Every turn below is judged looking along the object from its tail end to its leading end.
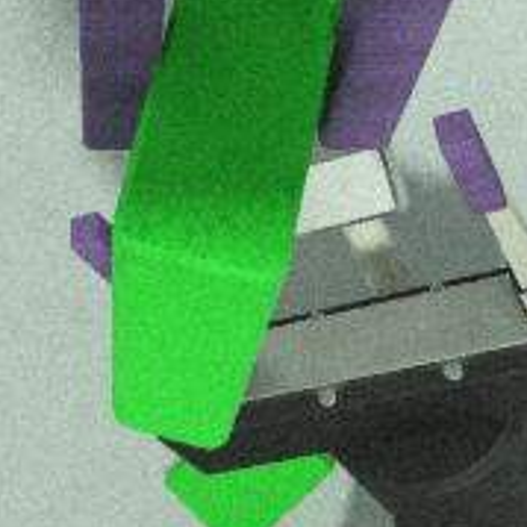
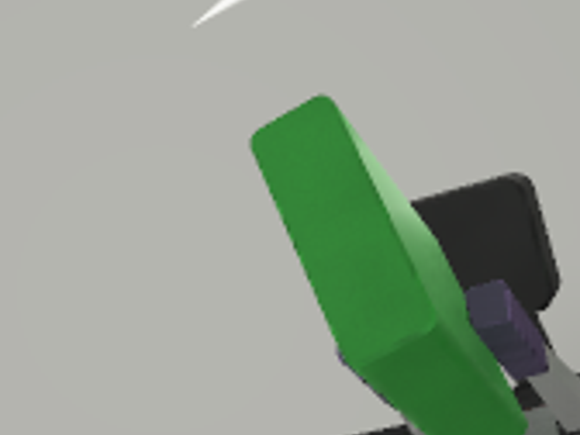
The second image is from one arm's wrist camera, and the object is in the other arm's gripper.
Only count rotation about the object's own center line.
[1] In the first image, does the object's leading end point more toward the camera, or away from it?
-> Away
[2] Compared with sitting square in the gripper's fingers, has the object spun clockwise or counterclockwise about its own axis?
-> Clockwise
